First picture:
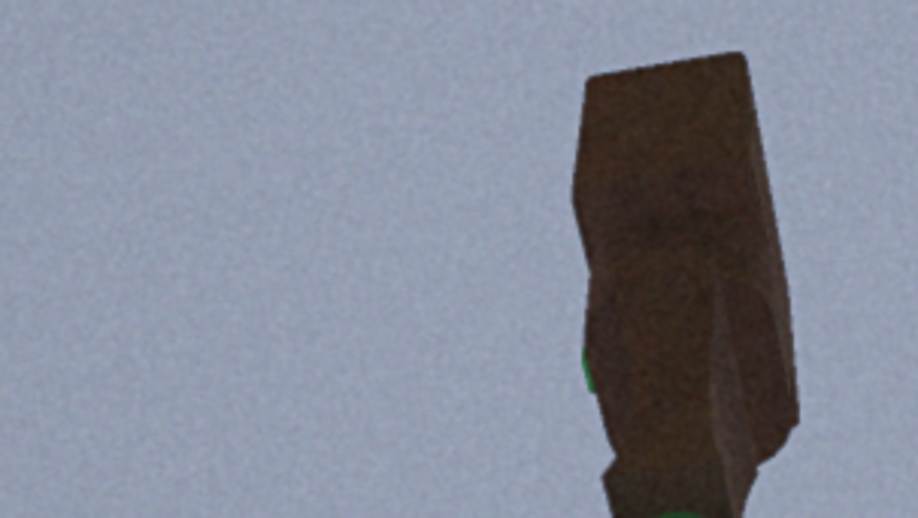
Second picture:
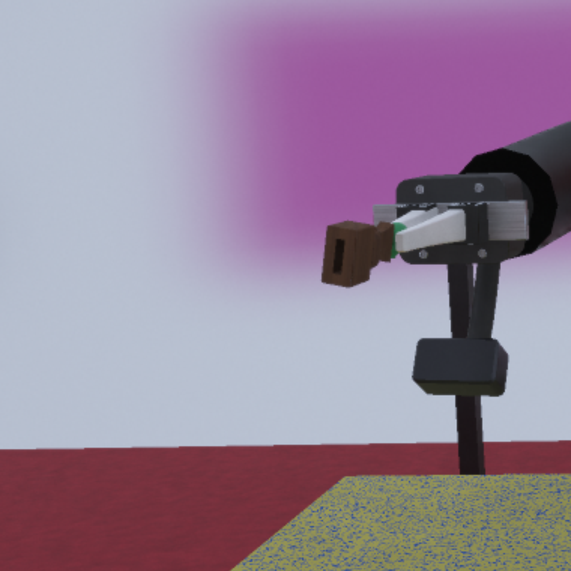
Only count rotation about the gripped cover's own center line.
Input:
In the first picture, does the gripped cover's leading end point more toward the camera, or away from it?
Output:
Away

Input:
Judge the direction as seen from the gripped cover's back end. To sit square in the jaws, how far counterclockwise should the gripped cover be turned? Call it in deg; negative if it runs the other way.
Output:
-11

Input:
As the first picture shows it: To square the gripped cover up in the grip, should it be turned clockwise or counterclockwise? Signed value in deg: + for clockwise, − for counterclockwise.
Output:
+11

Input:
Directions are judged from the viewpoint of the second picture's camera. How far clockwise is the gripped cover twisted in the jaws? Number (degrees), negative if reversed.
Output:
+11
